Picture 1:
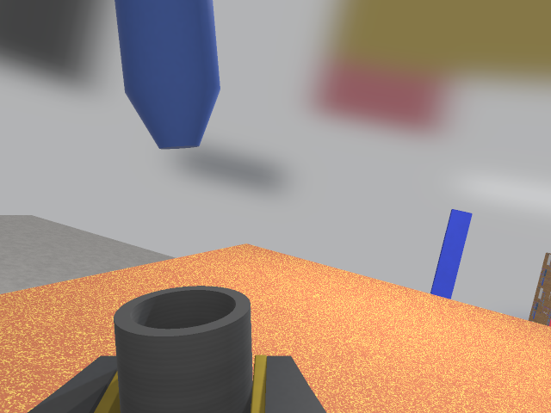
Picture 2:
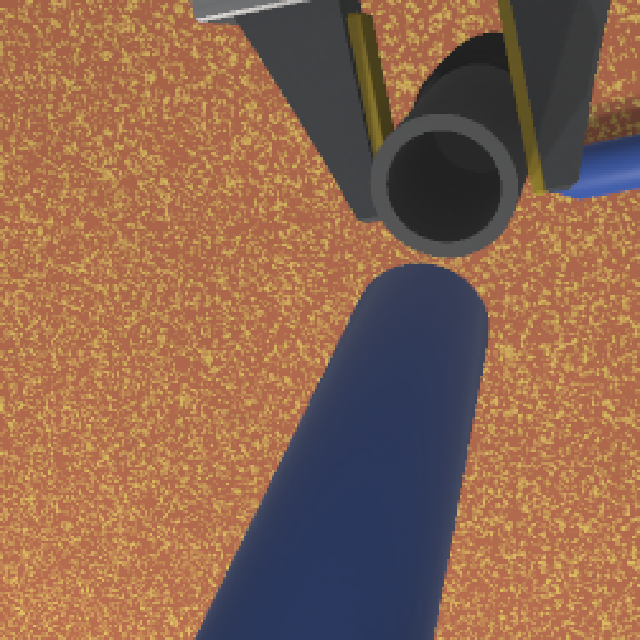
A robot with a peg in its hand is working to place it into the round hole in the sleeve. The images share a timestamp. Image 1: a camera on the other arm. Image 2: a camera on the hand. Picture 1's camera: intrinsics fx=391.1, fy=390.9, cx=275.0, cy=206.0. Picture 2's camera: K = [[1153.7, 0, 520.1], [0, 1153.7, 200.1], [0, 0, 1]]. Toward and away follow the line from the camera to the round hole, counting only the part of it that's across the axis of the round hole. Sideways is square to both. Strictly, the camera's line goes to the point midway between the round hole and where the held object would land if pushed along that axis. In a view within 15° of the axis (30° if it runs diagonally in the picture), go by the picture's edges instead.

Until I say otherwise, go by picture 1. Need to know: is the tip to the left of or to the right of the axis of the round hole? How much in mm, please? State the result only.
Right, 0.4 mm
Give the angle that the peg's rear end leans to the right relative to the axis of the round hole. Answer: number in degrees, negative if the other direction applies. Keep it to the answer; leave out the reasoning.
-3
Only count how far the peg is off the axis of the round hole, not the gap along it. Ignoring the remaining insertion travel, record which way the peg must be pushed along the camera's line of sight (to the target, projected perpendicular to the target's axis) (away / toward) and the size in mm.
Toward, 6.0 mm
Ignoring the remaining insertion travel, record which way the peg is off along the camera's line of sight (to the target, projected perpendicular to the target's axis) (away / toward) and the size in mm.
Away, 6.0 mm
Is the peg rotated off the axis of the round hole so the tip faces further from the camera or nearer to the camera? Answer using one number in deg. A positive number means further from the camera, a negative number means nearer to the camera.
-1
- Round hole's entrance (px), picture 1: (184, 306)
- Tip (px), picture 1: (179, 147)
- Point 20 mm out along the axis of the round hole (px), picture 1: (177, 162)
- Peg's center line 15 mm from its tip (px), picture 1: (169, 42)
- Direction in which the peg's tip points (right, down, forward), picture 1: [0.07, 0.99, 0.11]
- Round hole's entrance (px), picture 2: (443, 187)
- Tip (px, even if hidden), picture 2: (431, 296)
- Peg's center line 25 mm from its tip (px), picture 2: (395, 405)
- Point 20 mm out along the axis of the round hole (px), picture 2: (412, 239)
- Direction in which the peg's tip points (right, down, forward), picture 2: [0.05, -0.29, 0.96]
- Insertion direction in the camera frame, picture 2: [0.10, -0.29, 0.95]
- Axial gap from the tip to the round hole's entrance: 22.2 mm
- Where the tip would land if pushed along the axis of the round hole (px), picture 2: (462, 230)
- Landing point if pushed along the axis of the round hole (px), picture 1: (186, 292)
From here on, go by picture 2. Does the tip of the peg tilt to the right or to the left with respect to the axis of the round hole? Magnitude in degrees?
Left, 3°
